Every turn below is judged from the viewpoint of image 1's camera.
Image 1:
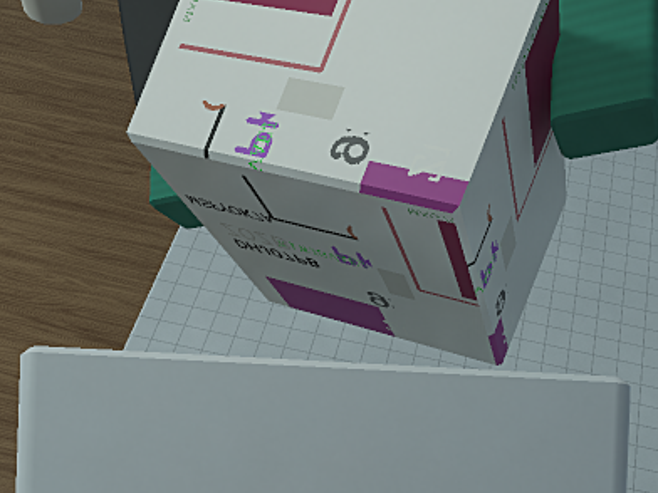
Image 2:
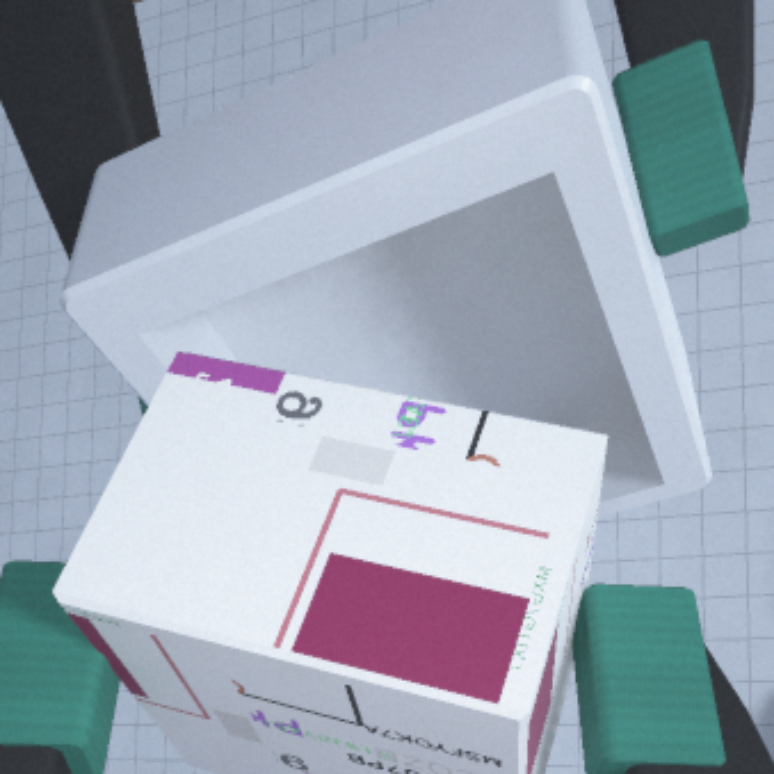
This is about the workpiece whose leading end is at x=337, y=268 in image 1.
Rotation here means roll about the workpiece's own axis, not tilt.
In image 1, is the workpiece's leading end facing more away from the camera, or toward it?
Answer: Toward
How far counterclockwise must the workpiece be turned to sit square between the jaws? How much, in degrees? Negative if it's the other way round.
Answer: 9
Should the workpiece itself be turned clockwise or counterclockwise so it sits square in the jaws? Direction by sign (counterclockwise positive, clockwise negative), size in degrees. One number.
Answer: 9
